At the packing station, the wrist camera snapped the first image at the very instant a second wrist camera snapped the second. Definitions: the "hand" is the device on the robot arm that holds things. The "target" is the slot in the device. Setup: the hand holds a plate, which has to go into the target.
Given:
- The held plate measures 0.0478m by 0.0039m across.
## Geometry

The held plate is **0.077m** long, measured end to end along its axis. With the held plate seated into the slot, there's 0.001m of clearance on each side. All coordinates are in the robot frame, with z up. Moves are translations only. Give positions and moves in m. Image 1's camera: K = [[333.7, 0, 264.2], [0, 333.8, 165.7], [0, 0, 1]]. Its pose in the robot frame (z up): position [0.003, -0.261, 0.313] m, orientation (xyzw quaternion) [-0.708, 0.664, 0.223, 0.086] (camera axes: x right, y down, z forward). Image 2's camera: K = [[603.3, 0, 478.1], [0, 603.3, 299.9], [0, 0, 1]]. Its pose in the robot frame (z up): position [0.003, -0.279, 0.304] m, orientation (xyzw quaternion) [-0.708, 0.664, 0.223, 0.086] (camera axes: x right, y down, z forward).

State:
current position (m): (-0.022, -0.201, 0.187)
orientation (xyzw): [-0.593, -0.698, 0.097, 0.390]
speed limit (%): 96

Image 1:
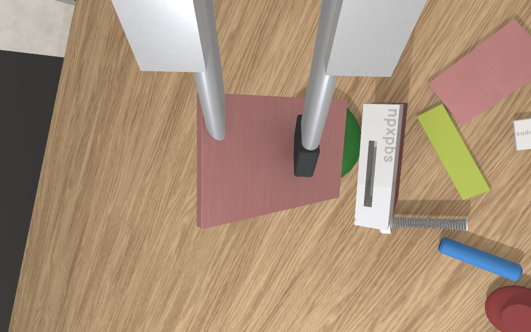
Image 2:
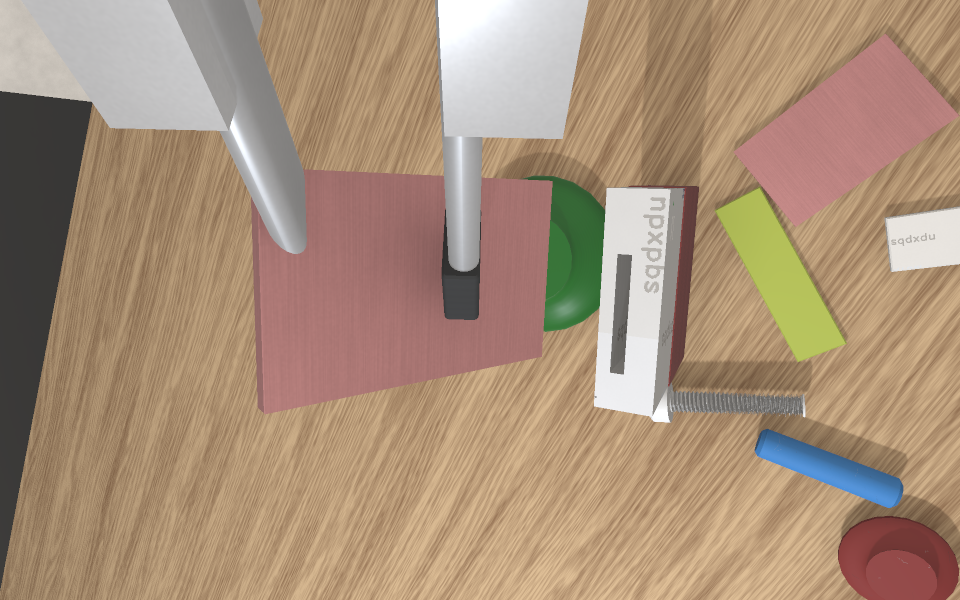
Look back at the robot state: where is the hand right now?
(-0.022, -0.201, 0.187)
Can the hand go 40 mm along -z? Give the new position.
(-0.022, -0.201, 0.147)
